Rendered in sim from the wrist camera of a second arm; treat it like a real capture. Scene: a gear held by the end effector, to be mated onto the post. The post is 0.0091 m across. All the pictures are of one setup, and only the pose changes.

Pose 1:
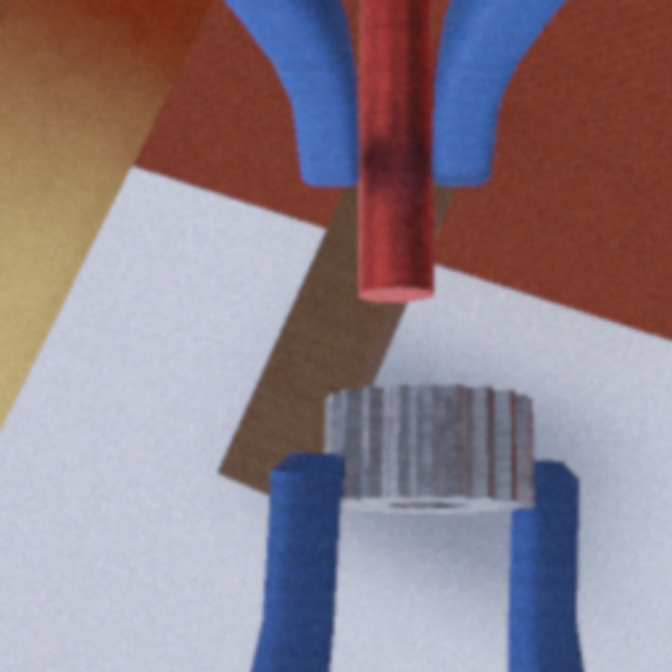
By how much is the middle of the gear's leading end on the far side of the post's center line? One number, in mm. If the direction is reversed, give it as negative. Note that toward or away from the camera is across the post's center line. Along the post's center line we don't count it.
1
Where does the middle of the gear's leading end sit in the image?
[429, 400]
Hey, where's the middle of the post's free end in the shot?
[396, 295]

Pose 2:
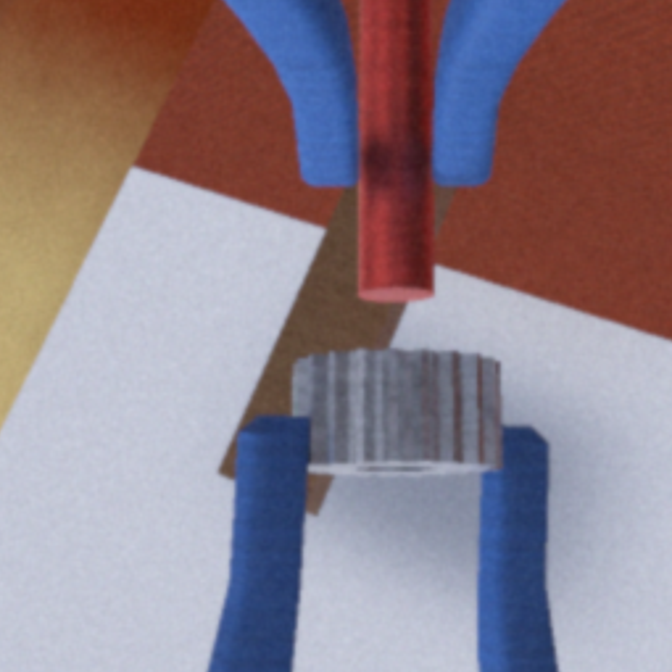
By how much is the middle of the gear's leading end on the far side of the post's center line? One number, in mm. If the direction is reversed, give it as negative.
0
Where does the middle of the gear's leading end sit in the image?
[397, 363]
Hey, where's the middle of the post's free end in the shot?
[396, 295]

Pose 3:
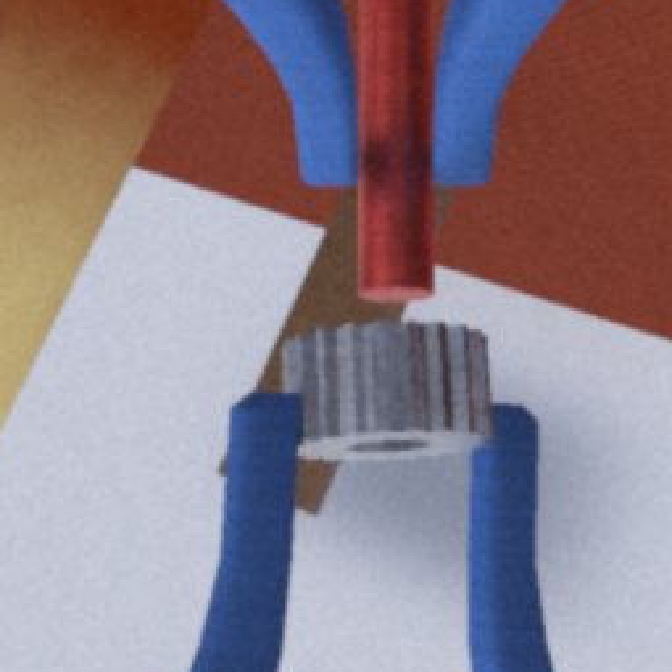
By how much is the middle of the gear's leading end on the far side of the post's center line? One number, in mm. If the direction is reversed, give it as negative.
1
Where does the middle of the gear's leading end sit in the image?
[384, 343]
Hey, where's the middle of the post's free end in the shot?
[396, 295]

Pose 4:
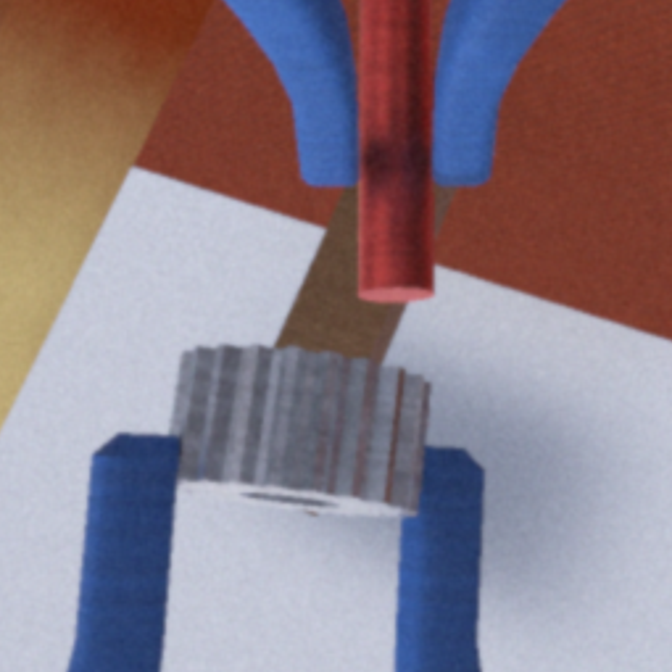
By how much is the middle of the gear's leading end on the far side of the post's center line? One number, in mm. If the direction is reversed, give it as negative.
-29
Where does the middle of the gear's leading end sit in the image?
[307, 371]
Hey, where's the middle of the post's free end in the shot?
[396, 295]

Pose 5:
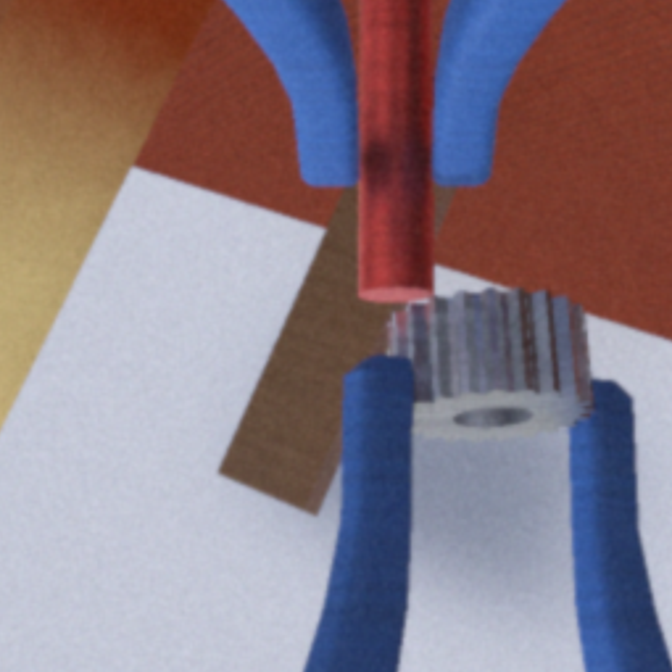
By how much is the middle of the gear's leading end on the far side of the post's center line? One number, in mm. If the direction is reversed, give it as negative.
7
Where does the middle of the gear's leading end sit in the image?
[486, 320]
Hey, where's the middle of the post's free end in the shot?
[396, 295]
